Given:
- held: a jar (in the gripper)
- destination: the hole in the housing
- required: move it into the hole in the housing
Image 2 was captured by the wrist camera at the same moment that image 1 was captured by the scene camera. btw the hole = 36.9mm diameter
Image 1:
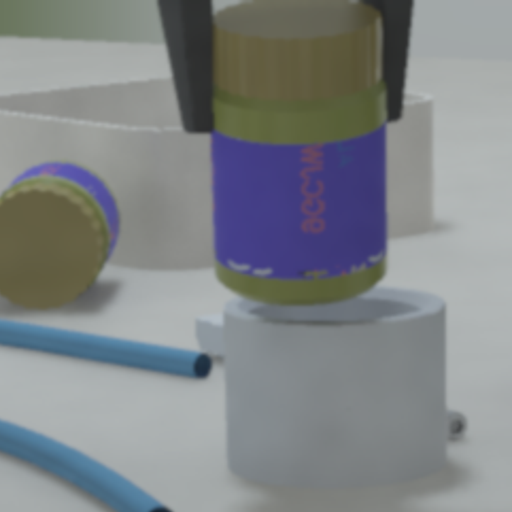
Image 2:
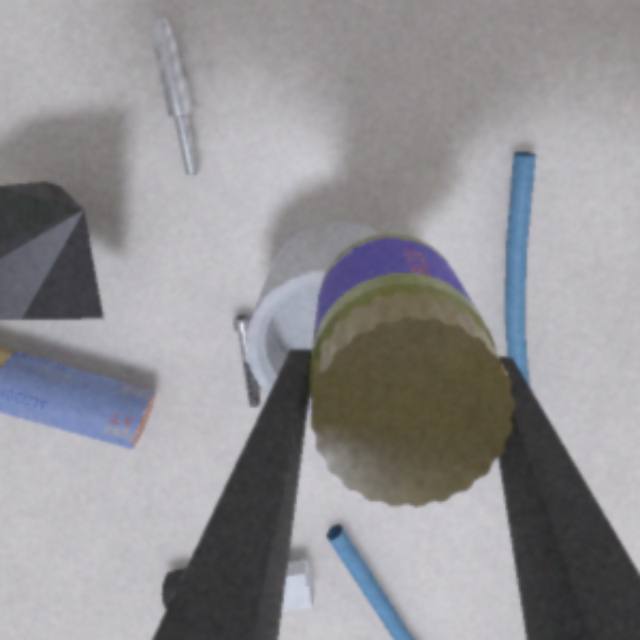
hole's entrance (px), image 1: (334, 303)
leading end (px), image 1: (301, 280)
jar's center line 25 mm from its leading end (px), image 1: (298, 160)
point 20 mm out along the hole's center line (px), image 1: (332, 207)
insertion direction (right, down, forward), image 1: [0.02, 0.96, 0.28]
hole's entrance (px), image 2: (333, 349)
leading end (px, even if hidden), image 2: (389, 300)
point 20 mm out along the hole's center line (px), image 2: (326, 396)
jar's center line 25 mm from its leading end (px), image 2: (398, 342)
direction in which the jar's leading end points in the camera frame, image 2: [-0.08, -0.16, 0.98]
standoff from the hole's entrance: 9 mm
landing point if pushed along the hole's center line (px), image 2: (388, 283)
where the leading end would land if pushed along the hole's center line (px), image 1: (302, 324)
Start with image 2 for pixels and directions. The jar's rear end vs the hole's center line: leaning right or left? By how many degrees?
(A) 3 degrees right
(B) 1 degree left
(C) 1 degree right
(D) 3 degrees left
A
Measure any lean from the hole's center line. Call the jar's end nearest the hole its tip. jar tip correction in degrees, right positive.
3
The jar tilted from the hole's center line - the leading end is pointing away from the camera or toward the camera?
away
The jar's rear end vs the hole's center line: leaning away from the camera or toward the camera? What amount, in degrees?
9 degrees toward
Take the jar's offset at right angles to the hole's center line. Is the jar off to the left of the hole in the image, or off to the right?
It's off to the right.
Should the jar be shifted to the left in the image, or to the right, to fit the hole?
It should be shifted to the left.
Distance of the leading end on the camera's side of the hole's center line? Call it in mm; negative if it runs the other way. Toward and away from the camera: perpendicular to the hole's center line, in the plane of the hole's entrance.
20
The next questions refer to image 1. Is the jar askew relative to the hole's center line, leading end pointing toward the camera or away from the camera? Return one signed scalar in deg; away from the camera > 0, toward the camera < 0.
9
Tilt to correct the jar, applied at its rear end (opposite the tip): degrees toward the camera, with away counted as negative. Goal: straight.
-9°
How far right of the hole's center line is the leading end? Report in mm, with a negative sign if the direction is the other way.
-7
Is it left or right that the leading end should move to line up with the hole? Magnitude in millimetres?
7 mm right
